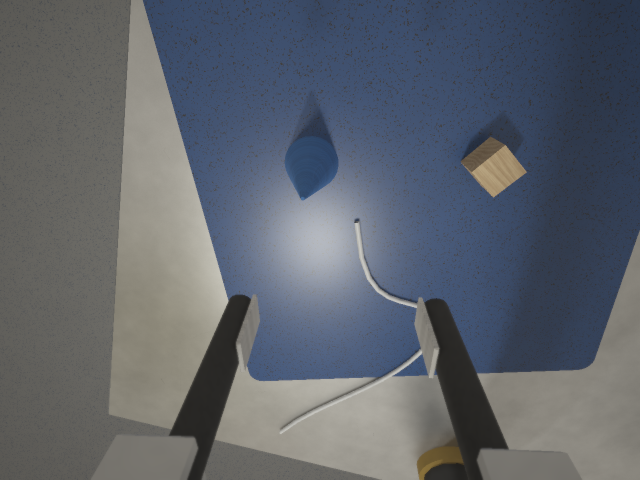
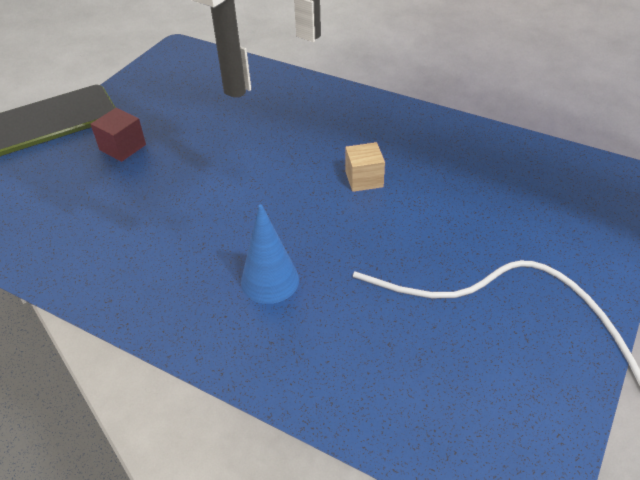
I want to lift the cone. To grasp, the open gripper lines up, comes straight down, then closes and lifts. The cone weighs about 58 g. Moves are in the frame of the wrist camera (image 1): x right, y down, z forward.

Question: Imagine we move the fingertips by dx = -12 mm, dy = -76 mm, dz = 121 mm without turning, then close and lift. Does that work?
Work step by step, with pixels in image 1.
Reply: Open fingertips: (270, 181) and (358, 181)
Their height above the table: 63 mm
Way in: clear.
The fingers overlap it by 27 mm from their tips.
Width at the pads: 17 mm
Once gripped, the pads press on it about 15° from head-on.
Weight: about 58 g
Center of mass: (309, 171), 2 mm horizontally from the middle of where it's gripped
The pads can hold that.
Answer: Yes
